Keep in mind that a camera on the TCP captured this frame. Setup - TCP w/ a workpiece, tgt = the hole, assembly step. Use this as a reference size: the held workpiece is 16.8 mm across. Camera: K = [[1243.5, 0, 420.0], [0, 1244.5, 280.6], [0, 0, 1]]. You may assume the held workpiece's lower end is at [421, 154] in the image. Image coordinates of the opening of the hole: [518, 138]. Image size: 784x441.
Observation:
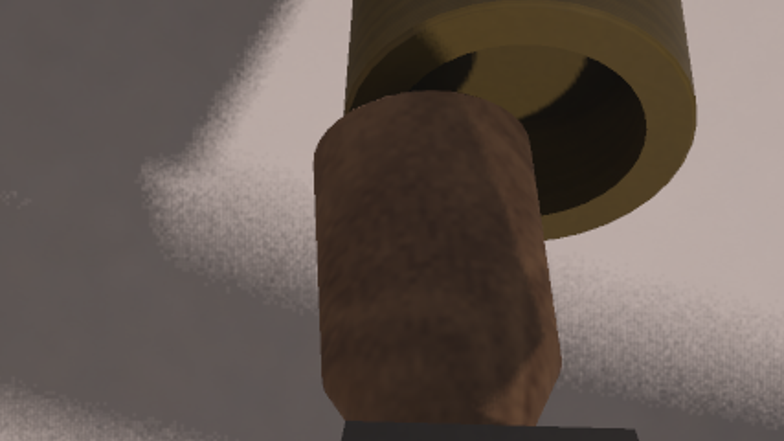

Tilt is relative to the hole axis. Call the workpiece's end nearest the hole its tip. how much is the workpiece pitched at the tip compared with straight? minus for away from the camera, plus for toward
+6.1°
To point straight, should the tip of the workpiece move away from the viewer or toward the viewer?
away
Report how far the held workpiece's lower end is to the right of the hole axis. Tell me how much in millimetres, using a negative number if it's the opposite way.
-7.5
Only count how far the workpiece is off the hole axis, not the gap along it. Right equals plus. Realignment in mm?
7.5 mm
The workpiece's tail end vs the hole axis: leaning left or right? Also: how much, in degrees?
5.5° right
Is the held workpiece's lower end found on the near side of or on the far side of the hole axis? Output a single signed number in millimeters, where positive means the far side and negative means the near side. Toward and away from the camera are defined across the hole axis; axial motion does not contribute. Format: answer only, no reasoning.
0.4
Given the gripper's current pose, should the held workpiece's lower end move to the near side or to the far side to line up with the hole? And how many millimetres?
0.4 mm to the near side
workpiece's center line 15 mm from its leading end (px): [437, 325]
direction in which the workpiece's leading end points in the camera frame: [-0.08, -0.86, 0.50]
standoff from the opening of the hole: 1.3 mm
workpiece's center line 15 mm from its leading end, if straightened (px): [416, 315]
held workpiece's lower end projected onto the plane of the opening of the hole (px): [422, 142]
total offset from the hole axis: 7.5 mm
